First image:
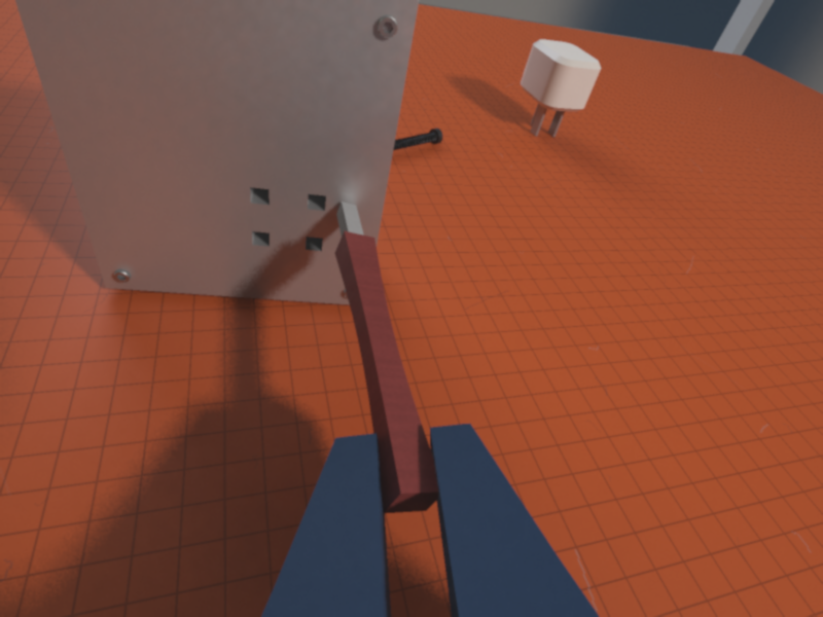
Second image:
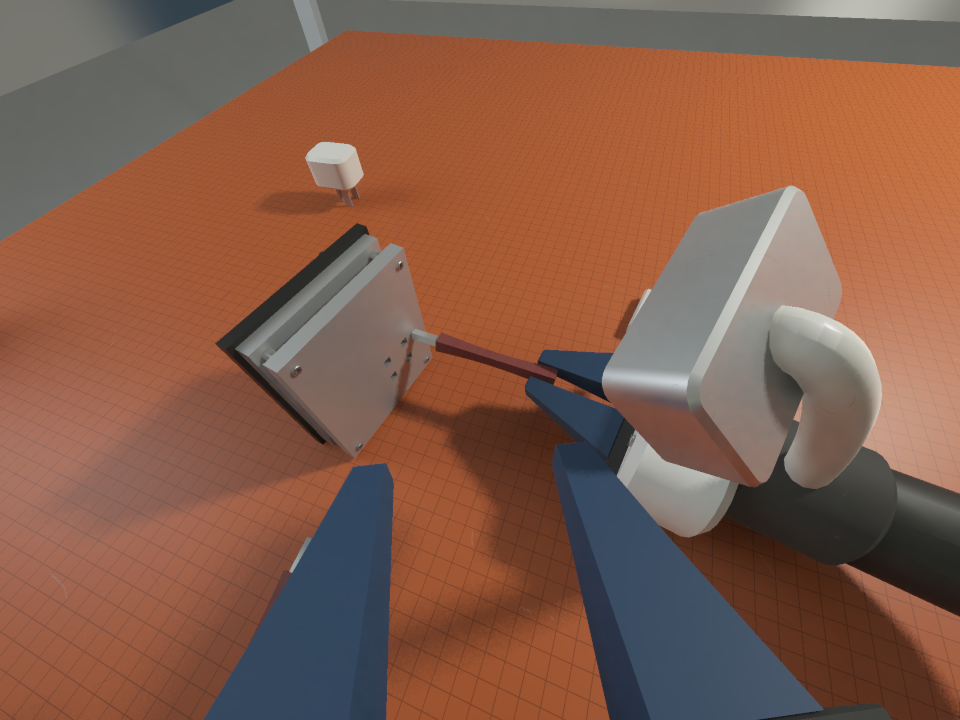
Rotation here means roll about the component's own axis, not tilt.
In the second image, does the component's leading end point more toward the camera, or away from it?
Away
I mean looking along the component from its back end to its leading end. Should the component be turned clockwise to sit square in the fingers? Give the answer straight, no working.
No
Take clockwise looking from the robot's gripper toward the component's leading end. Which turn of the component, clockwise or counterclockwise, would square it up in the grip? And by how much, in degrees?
Counterclockwise, 27°
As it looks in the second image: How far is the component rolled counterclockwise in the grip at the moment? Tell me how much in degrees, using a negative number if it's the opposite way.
-27
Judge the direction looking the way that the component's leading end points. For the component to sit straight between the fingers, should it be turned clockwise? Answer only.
No
